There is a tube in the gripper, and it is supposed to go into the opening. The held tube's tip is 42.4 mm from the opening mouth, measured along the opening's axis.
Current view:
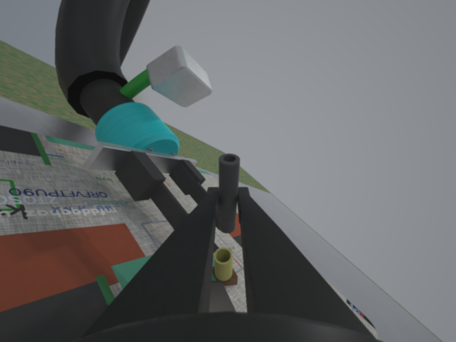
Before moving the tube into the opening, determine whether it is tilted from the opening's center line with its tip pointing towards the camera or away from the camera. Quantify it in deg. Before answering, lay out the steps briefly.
If it were straight, the tube would be seen about 40° from end-on
It's seen about 40° from end-on
Its tail end leans 40 - 40 = 0°
Final answer: 0 degrees
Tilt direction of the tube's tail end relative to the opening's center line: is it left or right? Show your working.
Tip at x=227, y=226
50 mm back along its center line: x=228, y=175
If it were straight, that would be at x=226, y=175
The difference has a component of 2.1 px right
At about 1.55 px/mm, that's 2.1 / 1.55 = 1.4 mm
Its tail end leans asin(1.4 / 50) = 2° that way, so its tip points left
Final answer: Right
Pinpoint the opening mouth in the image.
x=223, y=255
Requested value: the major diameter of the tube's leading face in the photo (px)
17
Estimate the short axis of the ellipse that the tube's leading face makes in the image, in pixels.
13
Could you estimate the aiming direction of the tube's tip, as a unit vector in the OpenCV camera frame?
[-0.03, 0.82, 0.57]
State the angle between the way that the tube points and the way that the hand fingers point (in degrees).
74
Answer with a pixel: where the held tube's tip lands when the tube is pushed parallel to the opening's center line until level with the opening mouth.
x=227, y=257
